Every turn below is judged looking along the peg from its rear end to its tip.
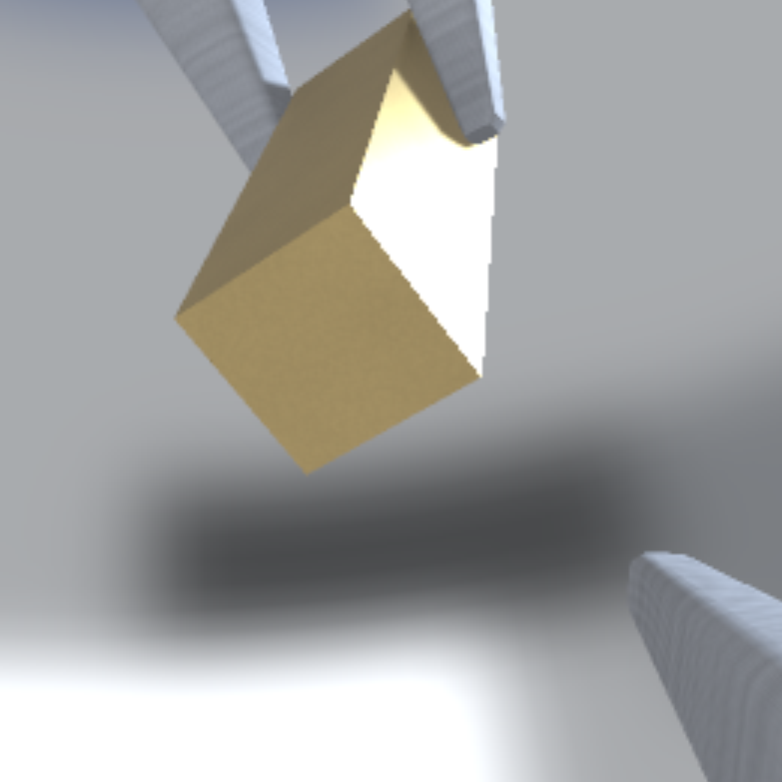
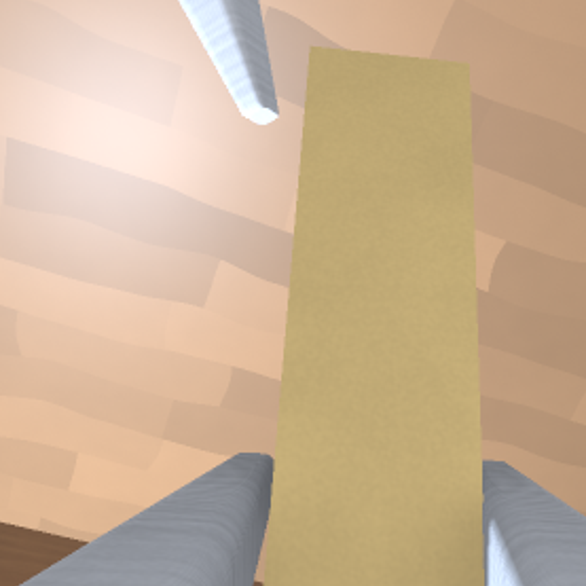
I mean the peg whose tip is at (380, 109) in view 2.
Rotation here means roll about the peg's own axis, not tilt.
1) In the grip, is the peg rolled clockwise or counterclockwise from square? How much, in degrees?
Clockwise, 5°
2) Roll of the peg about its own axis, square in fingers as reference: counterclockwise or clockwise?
Clockwise
